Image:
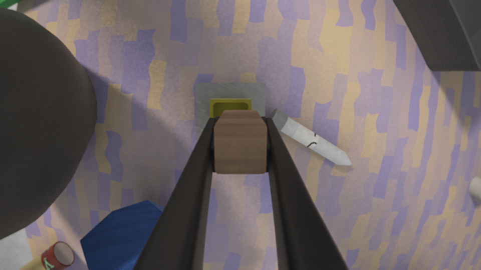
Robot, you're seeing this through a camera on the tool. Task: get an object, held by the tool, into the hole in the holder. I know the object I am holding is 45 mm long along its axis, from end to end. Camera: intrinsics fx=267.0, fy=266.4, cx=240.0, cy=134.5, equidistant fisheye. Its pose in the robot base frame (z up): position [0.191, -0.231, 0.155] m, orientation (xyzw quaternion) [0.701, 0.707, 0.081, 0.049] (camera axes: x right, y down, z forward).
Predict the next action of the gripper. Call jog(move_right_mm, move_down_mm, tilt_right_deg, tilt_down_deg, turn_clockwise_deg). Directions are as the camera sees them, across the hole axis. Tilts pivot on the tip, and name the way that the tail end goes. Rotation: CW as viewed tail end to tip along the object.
jog(-4.7, -1.8, 3, 0, 0)
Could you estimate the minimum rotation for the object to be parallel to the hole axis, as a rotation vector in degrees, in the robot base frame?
[-3, 0, 0]
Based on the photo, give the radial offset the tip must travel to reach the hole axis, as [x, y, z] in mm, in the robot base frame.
[-1.7, -4.7, 0.0]
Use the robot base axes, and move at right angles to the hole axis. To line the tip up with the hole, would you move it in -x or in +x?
-x
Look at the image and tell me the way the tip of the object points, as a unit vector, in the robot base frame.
[0.00, 0.04, -1.00]
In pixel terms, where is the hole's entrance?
[230, 120]
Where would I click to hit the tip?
[240, 127]
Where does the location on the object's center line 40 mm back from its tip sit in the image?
[240, 145]
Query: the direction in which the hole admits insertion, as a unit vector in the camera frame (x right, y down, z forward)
[-0.04, -0.18, 0.98]
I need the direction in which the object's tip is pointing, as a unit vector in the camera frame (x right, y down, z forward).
[0.00, -0.19, 0.98]
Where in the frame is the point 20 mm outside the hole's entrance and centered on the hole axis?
[230, 126]
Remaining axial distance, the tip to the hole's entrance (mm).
Can't tell exactly from nearly end-on: probably 5 to 20 mm. A look from the side would settle it.
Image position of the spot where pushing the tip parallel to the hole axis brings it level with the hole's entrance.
[239, 123]
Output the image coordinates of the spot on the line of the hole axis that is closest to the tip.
[230, 123]
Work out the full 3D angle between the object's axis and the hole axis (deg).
3°
